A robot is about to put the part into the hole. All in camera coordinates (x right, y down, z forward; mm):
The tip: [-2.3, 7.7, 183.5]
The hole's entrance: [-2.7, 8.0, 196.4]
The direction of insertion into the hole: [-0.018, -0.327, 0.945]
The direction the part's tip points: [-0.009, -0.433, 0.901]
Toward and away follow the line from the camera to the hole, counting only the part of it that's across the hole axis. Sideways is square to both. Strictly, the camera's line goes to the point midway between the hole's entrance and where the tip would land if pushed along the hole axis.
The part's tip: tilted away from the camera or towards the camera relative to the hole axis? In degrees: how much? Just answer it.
6.6 degrees towards

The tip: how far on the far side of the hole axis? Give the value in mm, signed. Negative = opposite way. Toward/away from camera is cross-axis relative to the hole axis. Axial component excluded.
-4

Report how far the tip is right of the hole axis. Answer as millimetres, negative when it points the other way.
0
